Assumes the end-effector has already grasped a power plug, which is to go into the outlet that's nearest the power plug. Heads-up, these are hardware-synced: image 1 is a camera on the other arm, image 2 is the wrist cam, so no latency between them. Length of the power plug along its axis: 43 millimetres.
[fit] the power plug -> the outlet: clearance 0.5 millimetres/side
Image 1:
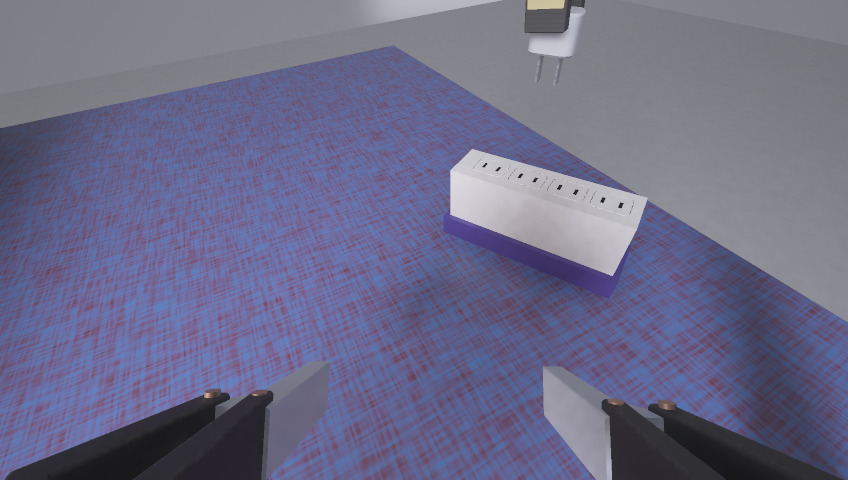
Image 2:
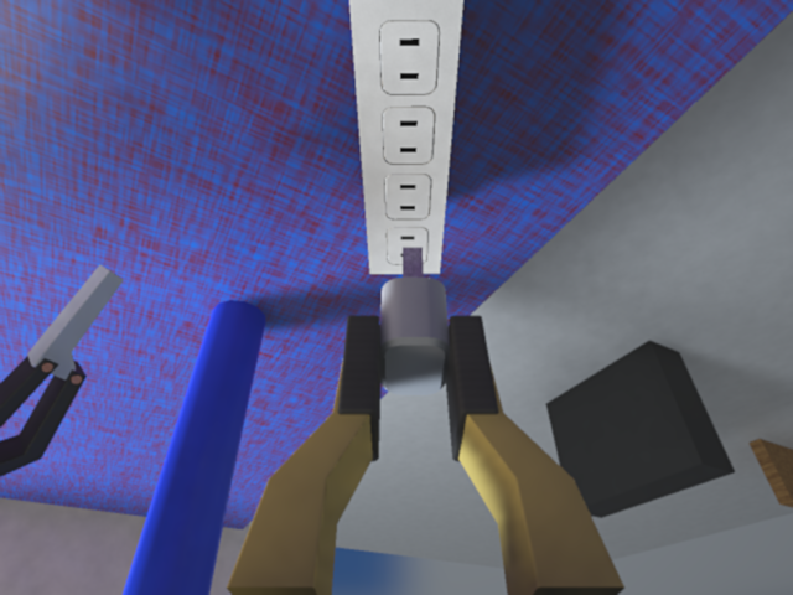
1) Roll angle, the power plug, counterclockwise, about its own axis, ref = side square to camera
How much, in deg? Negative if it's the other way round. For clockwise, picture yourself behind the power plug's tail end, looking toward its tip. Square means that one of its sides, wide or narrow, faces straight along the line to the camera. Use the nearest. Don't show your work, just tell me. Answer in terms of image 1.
-16.3

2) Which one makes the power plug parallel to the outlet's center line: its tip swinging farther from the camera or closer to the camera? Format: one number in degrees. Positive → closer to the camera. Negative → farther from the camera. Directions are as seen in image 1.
+0.5

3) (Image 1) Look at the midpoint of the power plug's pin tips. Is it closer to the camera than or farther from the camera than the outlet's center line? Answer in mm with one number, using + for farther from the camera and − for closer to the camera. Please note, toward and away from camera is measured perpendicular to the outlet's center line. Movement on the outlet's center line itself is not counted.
0
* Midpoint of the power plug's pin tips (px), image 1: (546, 83)
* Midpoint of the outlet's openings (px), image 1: (527, 177)
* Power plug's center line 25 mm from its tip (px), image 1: (553, 42)
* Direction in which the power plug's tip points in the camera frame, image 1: [0.06, 0.70, 0.71]
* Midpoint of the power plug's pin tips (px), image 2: (412, 262)
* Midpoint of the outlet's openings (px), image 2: (408, 137)
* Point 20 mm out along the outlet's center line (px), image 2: (409, 163)
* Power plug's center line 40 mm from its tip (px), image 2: (413, 364)
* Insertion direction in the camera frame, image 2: [0.00, -0.76, 0.65]
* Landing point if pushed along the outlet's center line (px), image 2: (408, 137)
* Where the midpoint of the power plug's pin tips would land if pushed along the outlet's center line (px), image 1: (528, 178)
